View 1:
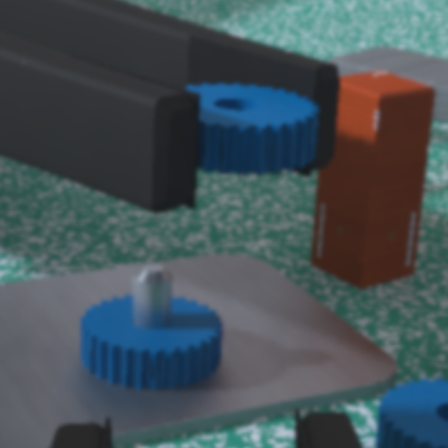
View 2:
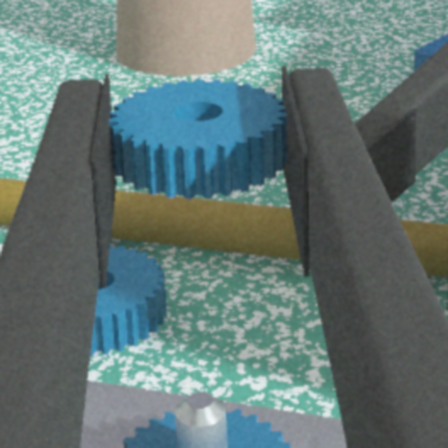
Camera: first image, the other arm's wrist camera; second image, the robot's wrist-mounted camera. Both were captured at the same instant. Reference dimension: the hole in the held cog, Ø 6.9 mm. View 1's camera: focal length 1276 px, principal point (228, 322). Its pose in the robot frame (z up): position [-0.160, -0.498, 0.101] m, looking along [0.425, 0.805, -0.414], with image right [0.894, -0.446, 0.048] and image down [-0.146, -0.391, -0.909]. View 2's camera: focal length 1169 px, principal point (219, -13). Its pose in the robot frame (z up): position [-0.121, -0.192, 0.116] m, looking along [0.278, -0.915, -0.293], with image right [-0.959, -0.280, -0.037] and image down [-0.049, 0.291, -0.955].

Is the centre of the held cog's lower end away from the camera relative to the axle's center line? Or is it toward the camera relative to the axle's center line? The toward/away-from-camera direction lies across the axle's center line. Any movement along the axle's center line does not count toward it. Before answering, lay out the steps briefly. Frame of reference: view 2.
View 2: lower end at (200, 158), axle at (199, 400)
View 1: lower end at (234, 150), axle at (153, 267)
Let g be the gap along the axis, d the offset away from view 2's camera, and s the offset to the right in view 2
s ≈ 1.6 mm
In view 2 it looks 31.8 mm out along the axis: 0.8 g + 0.59 d = 31.8
In view 1 it looks 18.1 mm out along the axis: 0.93 g - 0.28 d - 0.26 s = 18.1
Solving: g = 25.7 mm, d = 19.1 mm
So: Away

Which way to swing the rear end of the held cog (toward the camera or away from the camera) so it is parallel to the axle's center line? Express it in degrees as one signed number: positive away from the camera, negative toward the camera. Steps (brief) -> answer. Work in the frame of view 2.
Lower end at (200, 158)
10 mm back along its center line: (197, 91)
If it were straight, that would be at (197, 91)
The difference has a component of 0.0 px toward the camera
At about 2.76 px/mm, that's 0.0 / 2.76 = 0.0 mm
Its rear end leans asin(0.0 / 10) = 0° that way
So: 0
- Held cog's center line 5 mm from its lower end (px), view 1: (235, 117)
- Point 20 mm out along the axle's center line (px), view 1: (156, 153)
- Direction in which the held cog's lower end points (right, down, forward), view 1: [-0.05, 0.91, 0.42]
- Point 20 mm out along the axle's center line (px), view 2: (193, 264)
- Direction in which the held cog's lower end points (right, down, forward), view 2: [0.03, 0.96, 0.29]
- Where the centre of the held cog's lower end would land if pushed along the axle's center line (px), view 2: (207, 318)
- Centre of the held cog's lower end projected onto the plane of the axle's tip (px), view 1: (225, 305)

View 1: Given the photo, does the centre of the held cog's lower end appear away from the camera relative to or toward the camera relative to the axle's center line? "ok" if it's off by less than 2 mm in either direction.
Toward

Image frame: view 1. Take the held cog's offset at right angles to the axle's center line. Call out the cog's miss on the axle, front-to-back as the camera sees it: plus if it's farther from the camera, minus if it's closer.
-14.6 mm
